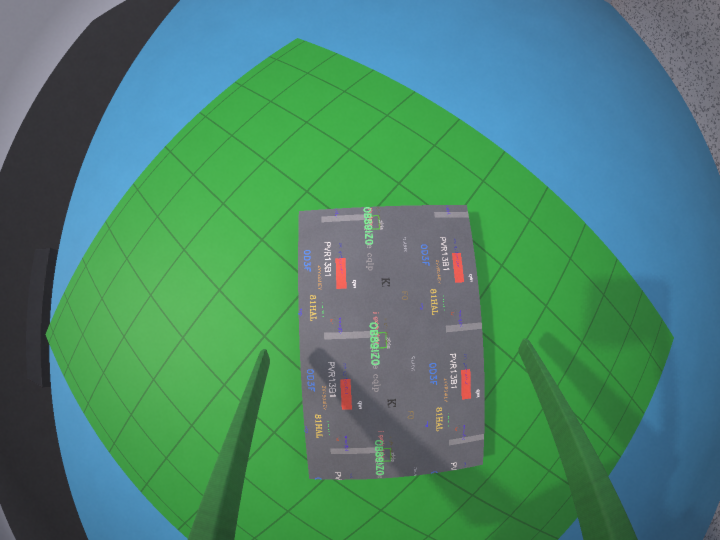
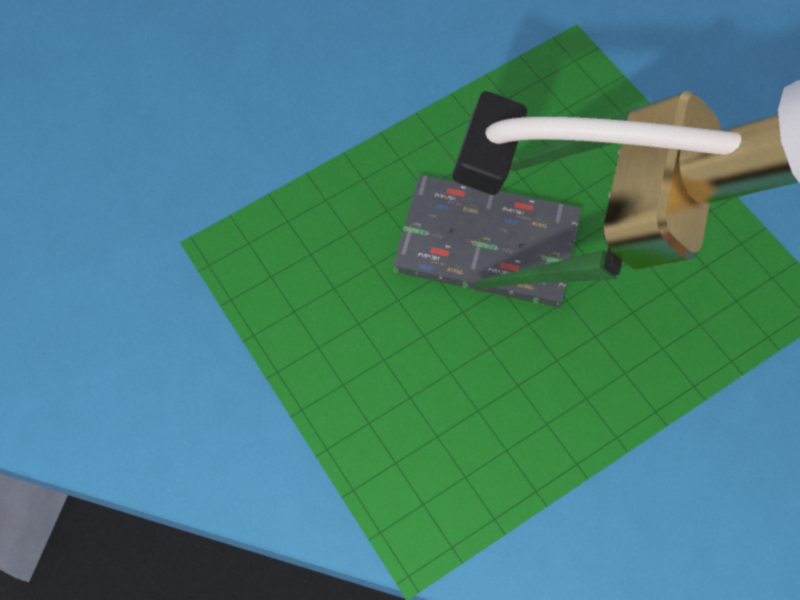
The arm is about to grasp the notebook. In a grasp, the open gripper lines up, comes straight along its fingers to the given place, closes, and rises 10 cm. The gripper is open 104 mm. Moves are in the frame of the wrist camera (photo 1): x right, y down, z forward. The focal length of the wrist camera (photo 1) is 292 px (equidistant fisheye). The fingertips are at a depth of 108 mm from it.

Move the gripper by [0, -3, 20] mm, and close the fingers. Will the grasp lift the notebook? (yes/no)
yes
